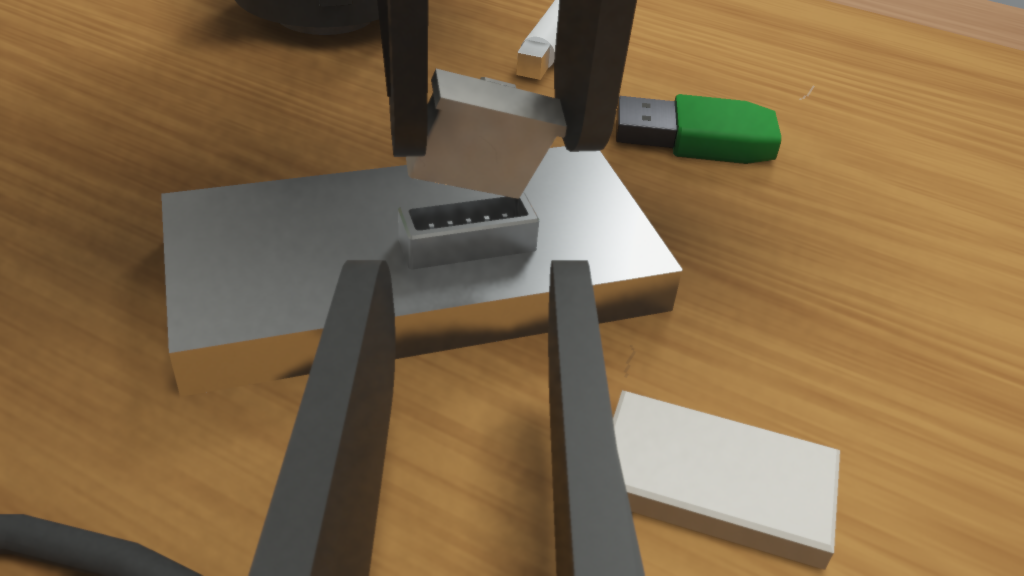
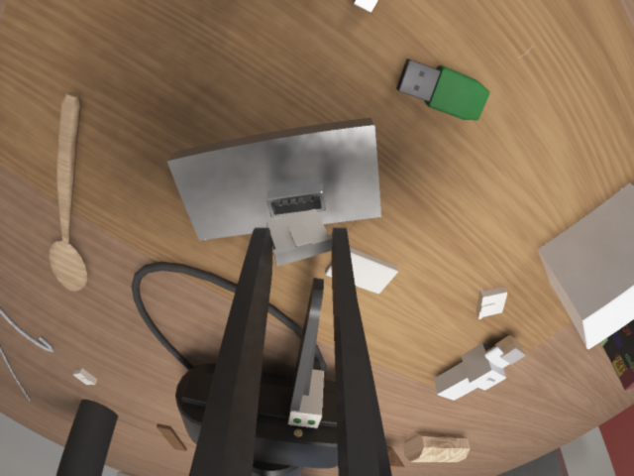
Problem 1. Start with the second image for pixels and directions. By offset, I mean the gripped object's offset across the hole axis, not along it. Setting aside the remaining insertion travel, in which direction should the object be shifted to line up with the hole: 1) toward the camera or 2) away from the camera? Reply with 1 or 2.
1
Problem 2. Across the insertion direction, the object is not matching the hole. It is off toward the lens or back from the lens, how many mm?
Back from the lens, 1 mm.
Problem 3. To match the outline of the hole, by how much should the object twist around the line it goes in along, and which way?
Anticlockwise, 5.6°.
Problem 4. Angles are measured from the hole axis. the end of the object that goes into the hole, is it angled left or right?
left
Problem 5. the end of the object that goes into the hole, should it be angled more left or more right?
right
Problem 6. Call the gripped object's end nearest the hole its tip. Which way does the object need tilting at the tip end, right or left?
Right
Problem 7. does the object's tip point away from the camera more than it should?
no
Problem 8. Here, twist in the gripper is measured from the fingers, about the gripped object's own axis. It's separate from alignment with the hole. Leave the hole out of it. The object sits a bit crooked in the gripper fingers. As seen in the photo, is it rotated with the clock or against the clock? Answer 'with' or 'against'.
against
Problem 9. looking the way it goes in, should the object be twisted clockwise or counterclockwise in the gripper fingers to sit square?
clockwise
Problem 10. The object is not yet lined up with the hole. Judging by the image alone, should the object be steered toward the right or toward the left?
Toward the right
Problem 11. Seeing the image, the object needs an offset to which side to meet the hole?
The right
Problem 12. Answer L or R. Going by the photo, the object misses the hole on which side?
L
